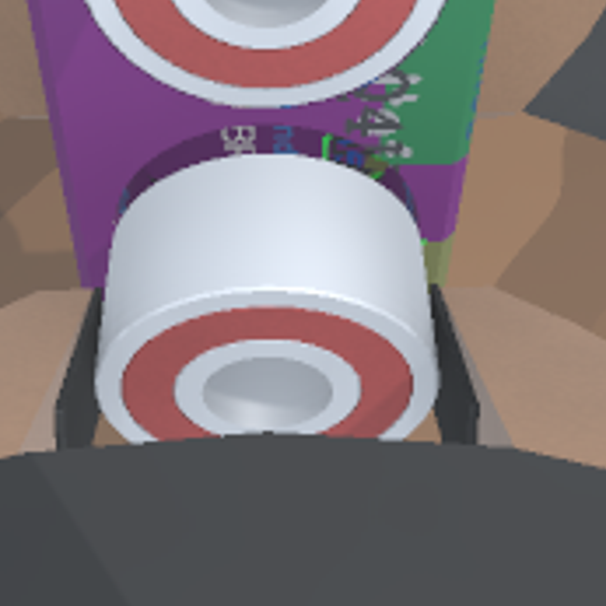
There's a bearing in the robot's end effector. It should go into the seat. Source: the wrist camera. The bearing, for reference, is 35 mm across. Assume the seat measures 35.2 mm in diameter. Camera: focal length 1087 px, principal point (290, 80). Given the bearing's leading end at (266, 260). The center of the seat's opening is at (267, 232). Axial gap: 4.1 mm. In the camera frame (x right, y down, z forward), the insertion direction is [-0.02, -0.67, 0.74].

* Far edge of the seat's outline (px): (267, 322)
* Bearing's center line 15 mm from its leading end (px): (267, 376)
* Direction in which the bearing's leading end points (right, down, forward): [-0.02, -0.67, 0.74]
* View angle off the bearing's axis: 52°
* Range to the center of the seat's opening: 12.7 cm
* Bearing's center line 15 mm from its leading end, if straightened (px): (267, 376)
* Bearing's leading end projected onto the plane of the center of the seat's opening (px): (266, 233)

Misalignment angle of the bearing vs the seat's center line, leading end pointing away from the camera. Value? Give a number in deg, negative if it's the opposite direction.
0

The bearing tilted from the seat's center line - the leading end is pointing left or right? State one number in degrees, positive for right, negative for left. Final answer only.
0
